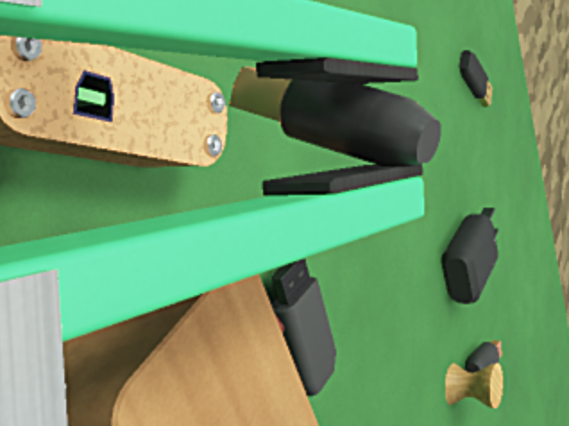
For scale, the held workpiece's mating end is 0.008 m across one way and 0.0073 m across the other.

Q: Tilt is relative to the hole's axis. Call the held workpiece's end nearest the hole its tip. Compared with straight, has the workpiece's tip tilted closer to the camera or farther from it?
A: Farther from the camera.
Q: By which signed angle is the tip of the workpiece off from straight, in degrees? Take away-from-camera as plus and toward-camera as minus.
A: +3°
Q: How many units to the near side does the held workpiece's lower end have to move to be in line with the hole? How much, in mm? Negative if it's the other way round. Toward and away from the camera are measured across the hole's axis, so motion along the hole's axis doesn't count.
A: -4
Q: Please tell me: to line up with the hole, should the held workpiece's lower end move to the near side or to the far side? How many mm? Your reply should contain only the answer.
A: far side, 4 mm
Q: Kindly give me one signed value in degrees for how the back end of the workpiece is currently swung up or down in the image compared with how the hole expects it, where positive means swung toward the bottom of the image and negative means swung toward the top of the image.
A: +18°
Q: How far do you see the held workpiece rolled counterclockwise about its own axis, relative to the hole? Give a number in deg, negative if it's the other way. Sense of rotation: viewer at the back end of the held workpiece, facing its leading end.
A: 11
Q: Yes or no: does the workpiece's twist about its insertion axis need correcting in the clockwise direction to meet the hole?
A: Yes
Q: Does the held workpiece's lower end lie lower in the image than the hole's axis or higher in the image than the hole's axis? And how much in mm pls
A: 0 mm
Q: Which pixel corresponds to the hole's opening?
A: [95, 96]
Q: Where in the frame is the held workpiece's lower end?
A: [246, 86]
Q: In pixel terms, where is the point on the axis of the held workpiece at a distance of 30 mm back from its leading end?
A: [392, 130]
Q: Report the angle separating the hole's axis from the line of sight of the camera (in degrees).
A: 47°
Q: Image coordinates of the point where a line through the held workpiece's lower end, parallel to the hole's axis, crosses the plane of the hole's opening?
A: [79, 96]
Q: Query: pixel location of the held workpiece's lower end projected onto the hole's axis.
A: [258, 86]
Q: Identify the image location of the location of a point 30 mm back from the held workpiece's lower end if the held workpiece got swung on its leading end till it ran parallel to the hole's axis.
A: [399, 77]
